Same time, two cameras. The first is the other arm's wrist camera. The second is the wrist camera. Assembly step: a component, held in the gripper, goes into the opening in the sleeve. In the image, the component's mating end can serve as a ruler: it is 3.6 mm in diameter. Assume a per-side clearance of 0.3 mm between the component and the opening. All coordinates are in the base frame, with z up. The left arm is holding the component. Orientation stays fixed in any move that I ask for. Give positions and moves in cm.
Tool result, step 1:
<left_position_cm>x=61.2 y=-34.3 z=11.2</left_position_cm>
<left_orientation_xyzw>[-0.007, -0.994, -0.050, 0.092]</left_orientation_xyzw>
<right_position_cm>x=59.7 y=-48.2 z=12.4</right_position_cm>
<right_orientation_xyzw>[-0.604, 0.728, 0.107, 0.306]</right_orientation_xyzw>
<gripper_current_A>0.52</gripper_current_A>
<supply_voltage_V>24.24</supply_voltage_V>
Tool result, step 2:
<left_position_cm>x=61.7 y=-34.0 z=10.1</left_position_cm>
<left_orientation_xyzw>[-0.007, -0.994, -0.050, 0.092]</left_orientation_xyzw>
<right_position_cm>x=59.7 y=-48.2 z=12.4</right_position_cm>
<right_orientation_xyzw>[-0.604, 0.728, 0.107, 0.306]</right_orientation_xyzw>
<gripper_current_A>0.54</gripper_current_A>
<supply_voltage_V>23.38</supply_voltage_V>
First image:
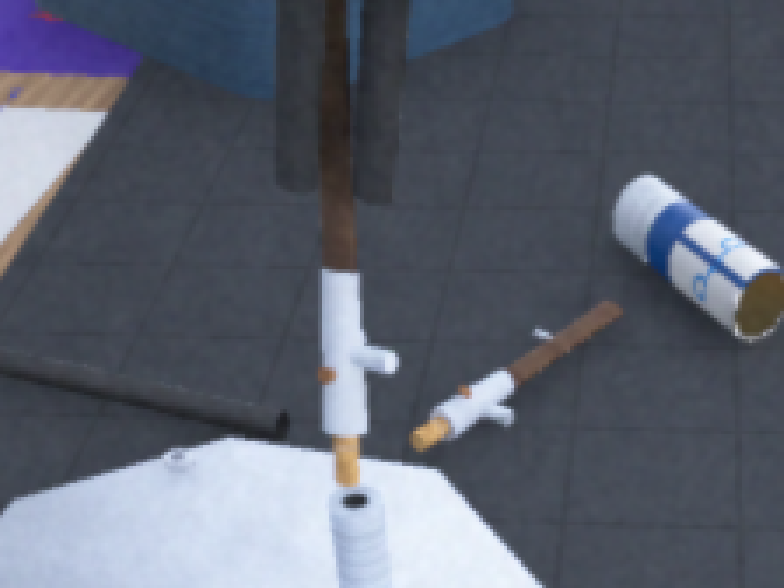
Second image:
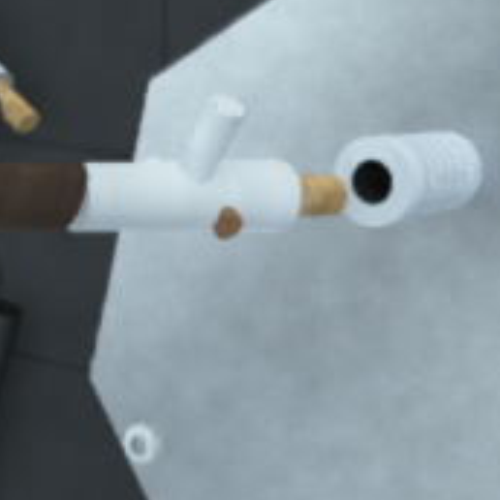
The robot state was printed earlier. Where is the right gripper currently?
x=59.7 y=-48.2 z=12.4
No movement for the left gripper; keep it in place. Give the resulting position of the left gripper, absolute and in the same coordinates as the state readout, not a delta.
x=61.7 y=-34.0 z=10.1
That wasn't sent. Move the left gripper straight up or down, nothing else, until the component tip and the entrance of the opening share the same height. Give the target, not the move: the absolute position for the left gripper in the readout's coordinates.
x=61.7 y=-34.0 z=10.0
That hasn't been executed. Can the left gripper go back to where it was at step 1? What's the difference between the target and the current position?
x=-0.5 y=-0.3 z=1.1
